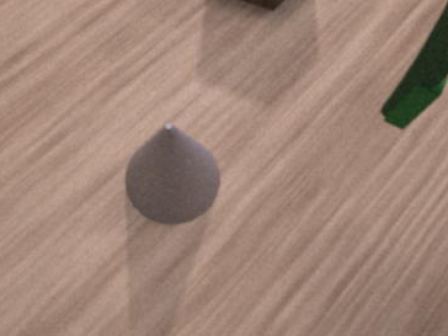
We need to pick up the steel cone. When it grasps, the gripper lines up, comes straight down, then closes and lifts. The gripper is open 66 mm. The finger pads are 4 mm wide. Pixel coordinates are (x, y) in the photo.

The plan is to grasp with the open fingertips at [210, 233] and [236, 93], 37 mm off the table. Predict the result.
The fingers miss it, and close on air.
